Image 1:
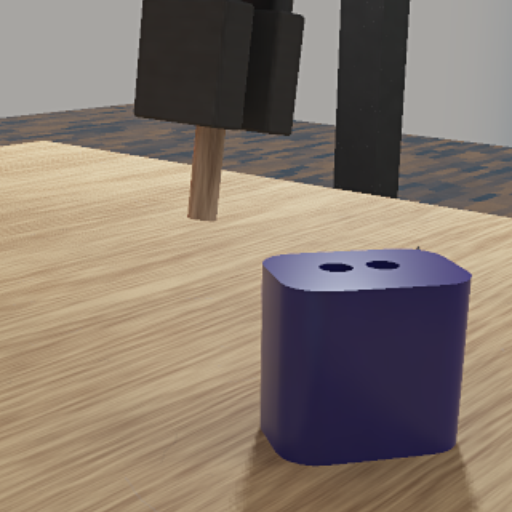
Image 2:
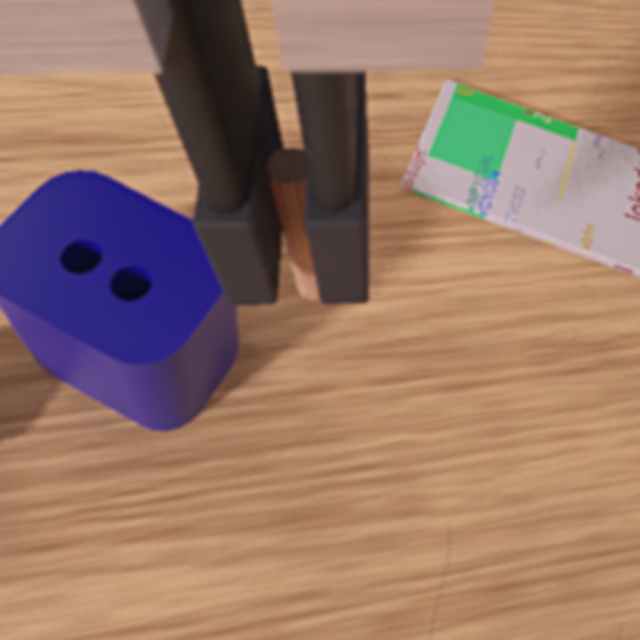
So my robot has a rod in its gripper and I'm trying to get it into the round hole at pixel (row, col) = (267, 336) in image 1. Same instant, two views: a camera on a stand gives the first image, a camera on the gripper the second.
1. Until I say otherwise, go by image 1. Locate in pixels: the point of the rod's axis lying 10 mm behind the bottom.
(206, 167)
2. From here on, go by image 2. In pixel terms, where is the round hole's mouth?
(131, 283)
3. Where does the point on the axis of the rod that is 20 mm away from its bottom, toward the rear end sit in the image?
(301, 223)
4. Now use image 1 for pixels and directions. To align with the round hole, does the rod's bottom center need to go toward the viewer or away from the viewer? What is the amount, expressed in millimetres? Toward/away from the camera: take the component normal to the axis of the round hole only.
18.2 mm away
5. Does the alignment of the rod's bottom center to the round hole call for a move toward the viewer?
no
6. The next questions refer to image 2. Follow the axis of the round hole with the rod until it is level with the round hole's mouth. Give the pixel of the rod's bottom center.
(309, 319)
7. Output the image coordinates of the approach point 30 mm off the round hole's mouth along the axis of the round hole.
(101, 189)
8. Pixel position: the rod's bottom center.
(314, 284)
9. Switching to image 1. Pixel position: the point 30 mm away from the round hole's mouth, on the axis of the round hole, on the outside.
(341, 127)
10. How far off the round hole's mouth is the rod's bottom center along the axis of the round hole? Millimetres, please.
14.2 mm
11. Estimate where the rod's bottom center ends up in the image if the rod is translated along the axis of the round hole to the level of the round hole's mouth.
(202, 288)
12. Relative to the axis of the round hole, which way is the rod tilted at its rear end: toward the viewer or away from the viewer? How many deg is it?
7° away
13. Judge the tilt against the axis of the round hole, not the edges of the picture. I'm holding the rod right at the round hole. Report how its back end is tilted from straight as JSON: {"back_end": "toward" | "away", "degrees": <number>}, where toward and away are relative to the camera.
{"back_end": "away", "degrees": 7}
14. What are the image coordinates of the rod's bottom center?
(201, 219)
